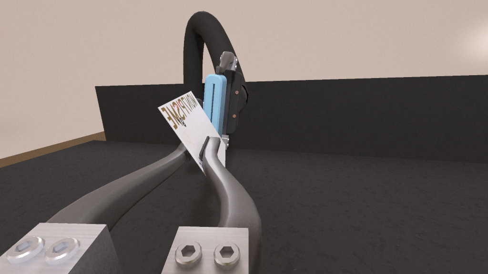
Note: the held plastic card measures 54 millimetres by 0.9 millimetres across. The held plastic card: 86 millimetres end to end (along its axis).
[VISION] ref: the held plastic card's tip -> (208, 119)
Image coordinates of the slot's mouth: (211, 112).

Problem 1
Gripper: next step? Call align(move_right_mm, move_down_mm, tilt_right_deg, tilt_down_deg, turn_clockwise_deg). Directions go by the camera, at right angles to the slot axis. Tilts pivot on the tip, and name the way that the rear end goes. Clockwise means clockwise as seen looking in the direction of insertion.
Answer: align(-2.3, -1.0, -7, -1, 36)
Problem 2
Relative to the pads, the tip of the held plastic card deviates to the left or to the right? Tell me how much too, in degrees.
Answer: left, 5°
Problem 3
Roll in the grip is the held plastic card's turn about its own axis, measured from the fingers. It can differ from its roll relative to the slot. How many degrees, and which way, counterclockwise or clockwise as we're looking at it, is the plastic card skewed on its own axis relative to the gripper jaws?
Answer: 30 degrees counterclockwise
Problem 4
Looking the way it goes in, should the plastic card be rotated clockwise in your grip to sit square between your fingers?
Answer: Yes
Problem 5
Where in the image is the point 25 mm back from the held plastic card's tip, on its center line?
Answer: (205, 126)
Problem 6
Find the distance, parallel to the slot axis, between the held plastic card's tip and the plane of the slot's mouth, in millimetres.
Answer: Hard to tell when looking along the axis: about 11 to 33 mm. A look from the side would help.
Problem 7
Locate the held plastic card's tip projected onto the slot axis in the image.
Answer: (205, 118)
